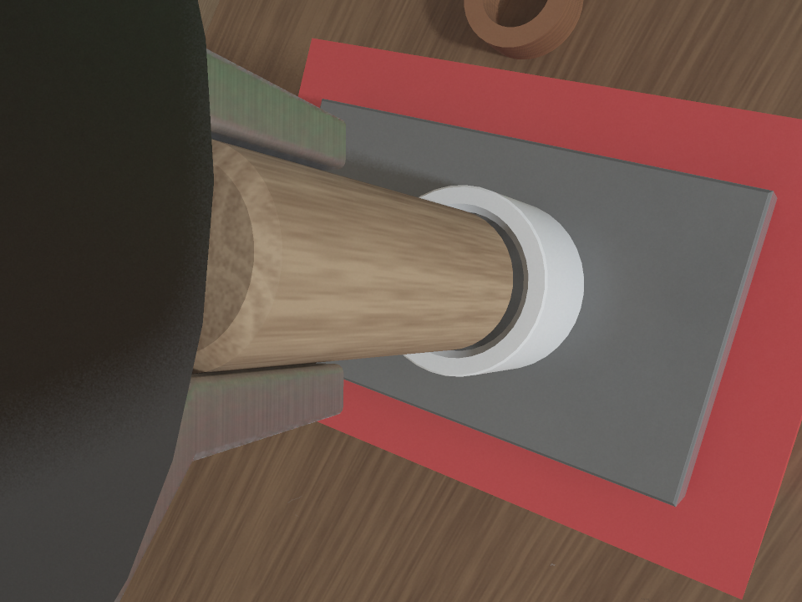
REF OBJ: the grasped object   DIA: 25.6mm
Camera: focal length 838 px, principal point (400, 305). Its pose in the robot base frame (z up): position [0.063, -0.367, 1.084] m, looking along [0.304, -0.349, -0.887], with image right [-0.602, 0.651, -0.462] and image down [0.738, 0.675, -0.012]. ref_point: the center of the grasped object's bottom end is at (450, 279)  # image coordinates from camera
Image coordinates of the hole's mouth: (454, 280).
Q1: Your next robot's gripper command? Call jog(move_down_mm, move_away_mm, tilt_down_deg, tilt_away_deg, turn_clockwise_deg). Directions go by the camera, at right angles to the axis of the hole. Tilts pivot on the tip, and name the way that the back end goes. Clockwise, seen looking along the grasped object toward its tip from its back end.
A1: jog(0.1, -0.1, 0, 0, 0)
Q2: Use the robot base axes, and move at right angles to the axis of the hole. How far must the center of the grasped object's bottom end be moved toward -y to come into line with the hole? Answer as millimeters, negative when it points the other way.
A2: -0.1
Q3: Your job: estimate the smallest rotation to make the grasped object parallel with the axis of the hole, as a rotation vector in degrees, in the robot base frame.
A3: [0, 0, 0]
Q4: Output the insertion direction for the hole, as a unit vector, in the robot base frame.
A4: [0.00, 0.00, -1.00]
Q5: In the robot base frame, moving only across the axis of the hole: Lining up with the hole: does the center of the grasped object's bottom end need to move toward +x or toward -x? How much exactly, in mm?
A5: 0.0 mm
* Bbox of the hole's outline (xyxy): [392, 210, 520, 350]
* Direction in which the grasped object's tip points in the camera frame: [0.46, 0.01, 0.89]
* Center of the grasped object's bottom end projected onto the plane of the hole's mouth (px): (454, 280)
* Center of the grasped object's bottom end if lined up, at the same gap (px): (450, 280)
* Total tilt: 0.4°
